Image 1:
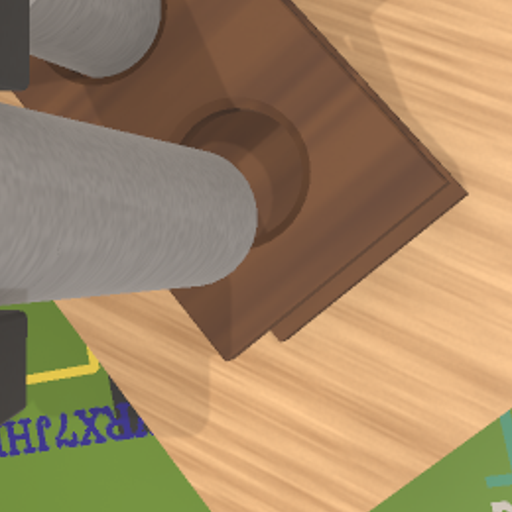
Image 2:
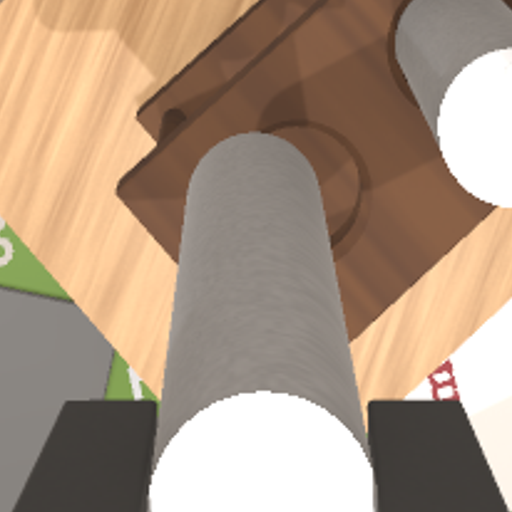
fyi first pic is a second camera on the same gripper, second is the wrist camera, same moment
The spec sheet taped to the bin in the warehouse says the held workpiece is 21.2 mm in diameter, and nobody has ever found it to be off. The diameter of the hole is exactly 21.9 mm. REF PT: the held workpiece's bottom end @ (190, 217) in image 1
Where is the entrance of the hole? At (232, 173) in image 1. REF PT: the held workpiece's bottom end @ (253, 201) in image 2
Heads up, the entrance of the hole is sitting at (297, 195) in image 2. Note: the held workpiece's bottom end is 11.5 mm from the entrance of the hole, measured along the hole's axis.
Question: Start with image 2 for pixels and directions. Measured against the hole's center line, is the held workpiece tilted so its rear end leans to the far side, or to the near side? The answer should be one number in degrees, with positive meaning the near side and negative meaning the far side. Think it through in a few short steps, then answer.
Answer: Tip at (253, 201)
50 mm back along its center line: (258, 348)
If it were straight, that would be at (258, 363)
The difference has a component of 15.5 px to the near side
At about 8.73 px/mm, that's 15.5 / 8.73 = 1.8 mm
Its rear end leans asin(1.8 / 50) = 2° that way, so its tip points to the far side
Answer: 2
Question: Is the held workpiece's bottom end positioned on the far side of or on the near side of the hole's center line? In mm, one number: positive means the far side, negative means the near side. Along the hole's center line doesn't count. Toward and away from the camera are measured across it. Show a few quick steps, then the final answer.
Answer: Image 2: tip at (253, 201), hole at (297, 195)
Image 1: tip at (190, 217), hole at (232, 173)
Let g be the gap along the axis, d the offset away from image 2's camera, and s the offset to the right in image 2
s ≈ -7.2 mm
In image 2 it looks -0.1 mm out along the axis: 0.35 g + 0.94 d + 0.04 s = -0.1
In image 1 it looks 4.8 mm out along the axis: 0.27 g - 0.93 d + 0.27 s = 4.8
Solving: g = 11.2 mm, d = -4.0 mm
Answer: -4.0
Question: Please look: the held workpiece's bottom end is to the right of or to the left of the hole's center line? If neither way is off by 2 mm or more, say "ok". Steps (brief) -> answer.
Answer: Tip at (253, 201), hole at (297, 195)
Gap along the axis ≈ 11.5 mm
Pushed straight in, it lands at (253, 175)
Its miss has a component of 43.0 px left
Scale that way ≈ 5.96 px/mm
Offset = 43.0 / 5.96 = 7.2 mm
Answer: left
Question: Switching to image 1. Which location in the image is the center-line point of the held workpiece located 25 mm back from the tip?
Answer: (128, 213)
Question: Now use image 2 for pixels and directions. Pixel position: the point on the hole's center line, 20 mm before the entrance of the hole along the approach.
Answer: (304, 245)
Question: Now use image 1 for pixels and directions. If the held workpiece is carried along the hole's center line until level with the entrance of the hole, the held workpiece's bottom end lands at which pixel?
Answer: (210, 219)
